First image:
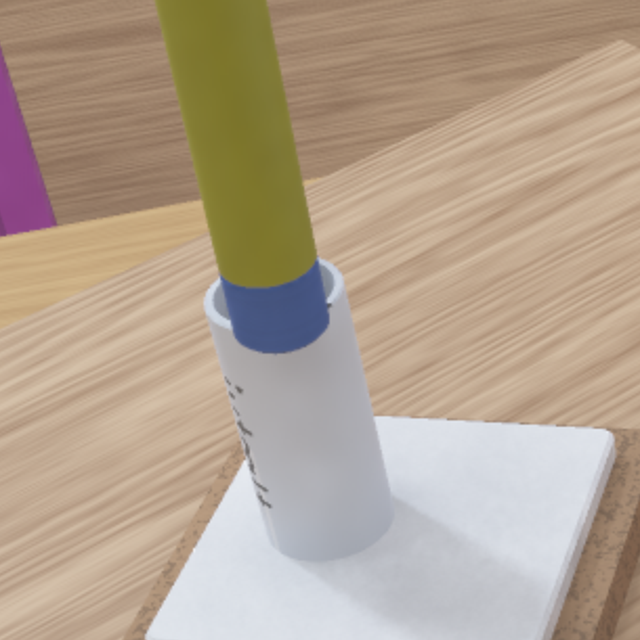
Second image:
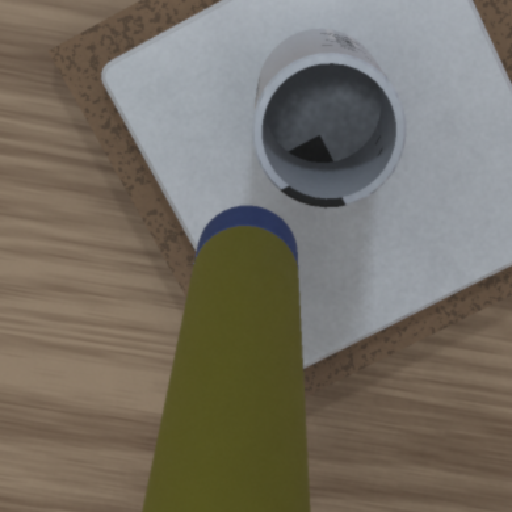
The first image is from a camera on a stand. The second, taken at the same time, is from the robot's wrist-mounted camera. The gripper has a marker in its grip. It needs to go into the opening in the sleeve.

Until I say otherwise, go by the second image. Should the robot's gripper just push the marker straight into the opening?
No. Swing the marker's back end 2 degrees up in the image, pivoting on its leading end. Shift the marker 12.7 mm right and 17.9 mm up in the image. Then slide it straight in.
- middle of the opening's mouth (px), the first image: (273, 290)
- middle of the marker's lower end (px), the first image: (282, 328)
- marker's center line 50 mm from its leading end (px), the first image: (223, 56)
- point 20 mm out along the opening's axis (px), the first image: (248, 191)
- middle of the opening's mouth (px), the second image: (329, 131)
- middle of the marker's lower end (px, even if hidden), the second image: (247, 253)
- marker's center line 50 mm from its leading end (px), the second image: (239, 361)
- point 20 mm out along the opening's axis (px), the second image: (333, 151)
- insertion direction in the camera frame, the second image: [0.00, -0.30, 0.95]
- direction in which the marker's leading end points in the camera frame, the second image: [0.00, -0.34, 0.94]
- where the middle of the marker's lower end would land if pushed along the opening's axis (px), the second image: (248, 244)
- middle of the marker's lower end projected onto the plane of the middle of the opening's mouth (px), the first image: (290, 359)
